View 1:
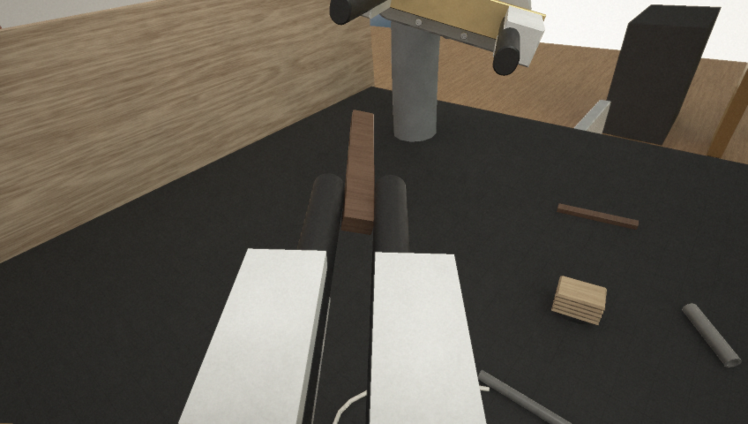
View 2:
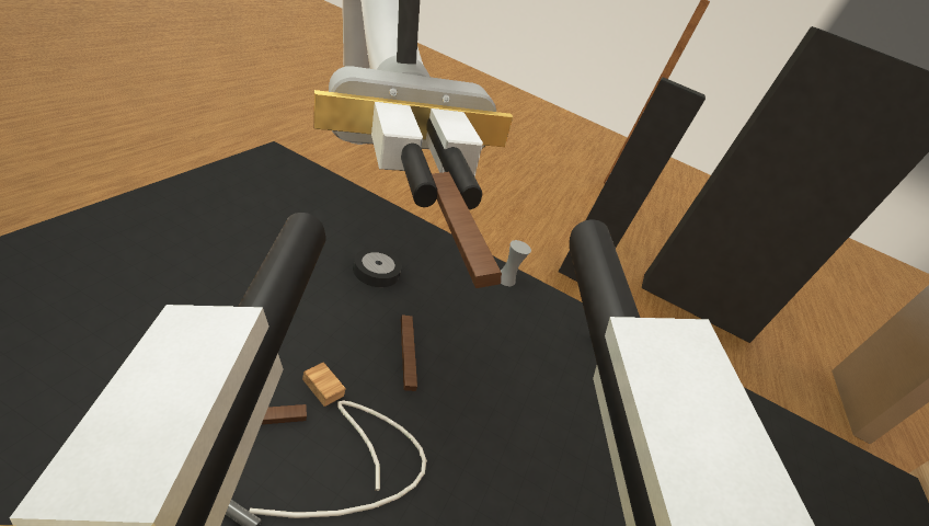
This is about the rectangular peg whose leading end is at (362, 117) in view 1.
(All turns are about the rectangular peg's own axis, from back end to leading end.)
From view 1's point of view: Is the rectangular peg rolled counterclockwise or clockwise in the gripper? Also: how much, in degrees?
Clockwise, 12°

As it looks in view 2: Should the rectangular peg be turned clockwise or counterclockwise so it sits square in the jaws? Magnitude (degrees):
Clockwise, 12°
